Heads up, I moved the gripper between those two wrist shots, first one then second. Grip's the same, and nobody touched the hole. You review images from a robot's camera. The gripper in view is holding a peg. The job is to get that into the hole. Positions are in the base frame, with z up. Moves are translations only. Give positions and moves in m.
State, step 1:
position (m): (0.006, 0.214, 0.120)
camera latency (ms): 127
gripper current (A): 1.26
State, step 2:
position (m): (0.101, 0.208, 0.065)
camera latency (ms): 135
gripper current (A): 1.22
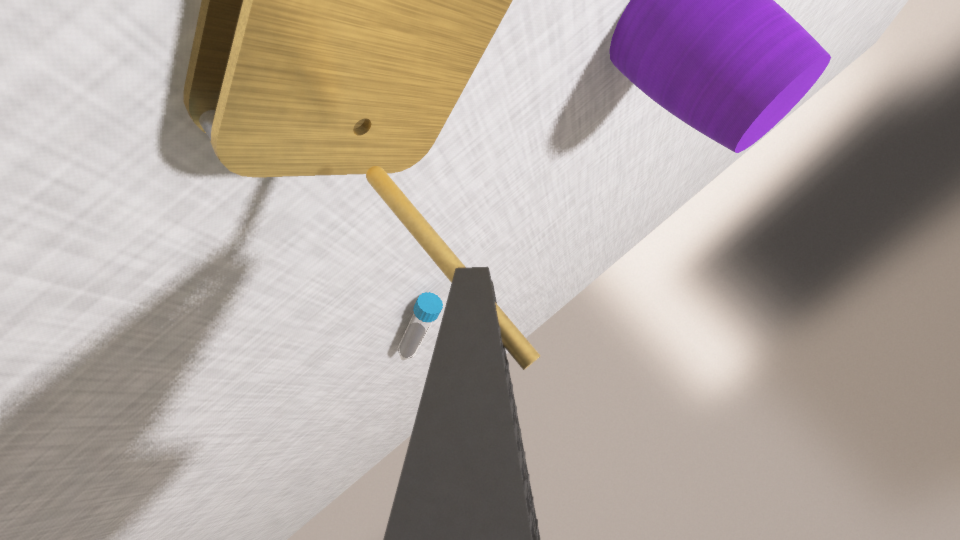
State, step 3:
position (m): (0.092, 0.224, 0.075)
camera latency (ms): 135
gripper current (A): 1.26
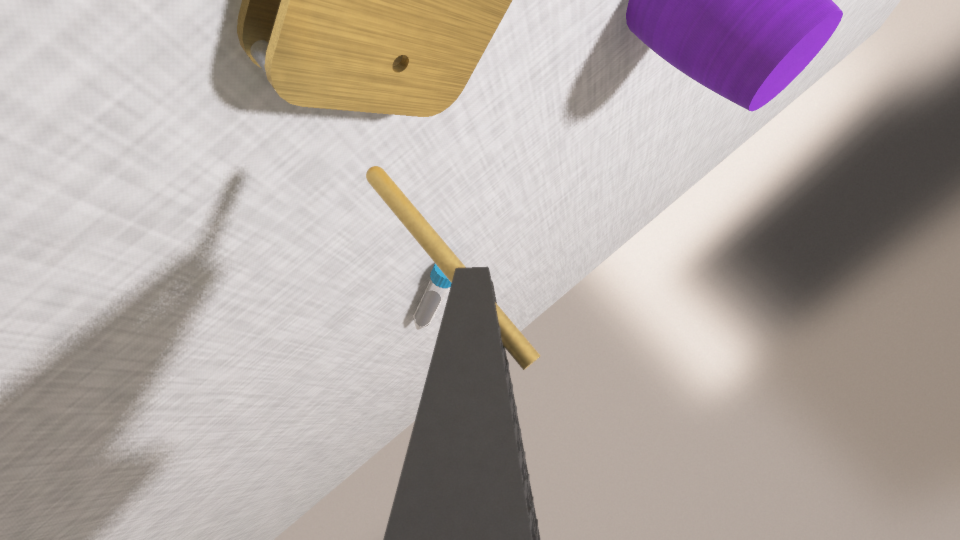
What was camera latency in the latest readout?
135 ms
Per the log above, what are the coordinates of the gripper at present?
(0.092, 0.224, 0.075)
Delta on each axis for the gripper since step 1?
(0.086, 0.010, -0.045)
